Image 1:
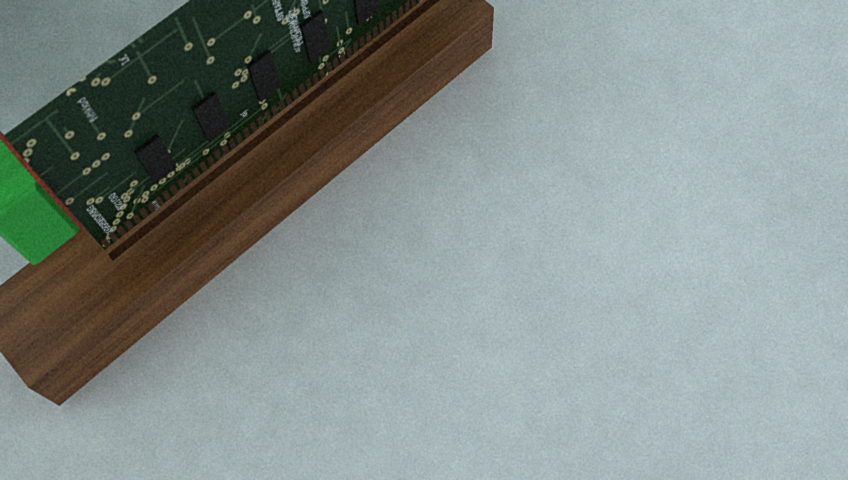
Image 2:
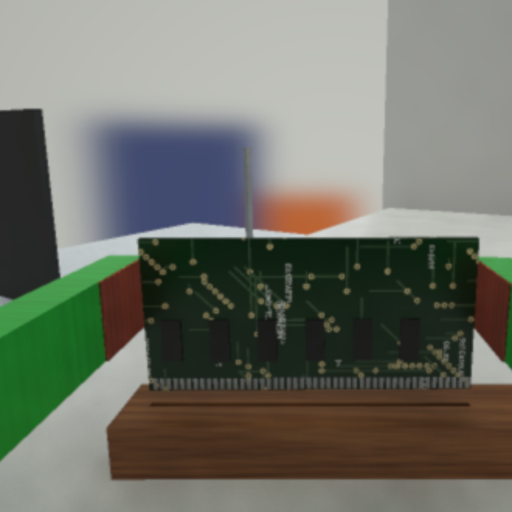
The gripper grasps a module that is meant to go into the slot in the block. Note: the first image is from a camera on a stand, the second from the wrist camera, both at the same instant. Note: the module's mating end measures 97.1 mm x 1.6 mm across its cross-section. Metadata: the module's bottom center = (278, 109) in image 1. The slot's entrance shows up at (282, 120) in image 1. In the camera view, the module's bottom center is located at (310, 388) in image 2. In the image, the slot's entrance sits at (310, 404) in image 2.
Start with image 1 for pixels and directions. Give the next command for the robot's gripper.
It's lined up and straight, so slide it straight in.
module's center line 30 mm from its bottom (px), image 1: (252, 28)
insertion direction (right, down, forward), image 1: [0.04, 0.39, 0.92]
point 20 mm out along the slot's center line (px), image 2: (310, 343)
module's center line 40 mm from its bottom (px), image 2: (309, 261)
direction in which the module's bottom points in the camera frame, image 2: [0.00, 0.98, 0.17]
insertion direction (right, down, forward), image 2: [-0.01, 0.98, 0.18]
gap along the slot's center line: 5.1 mm
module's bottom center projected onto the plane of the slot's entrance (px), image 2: (310, 403)
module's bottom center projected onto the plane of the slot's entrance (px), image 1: (282, 121)
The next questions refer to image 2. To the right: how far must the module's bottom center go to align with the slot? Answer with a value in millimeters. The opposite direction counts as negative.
0.0
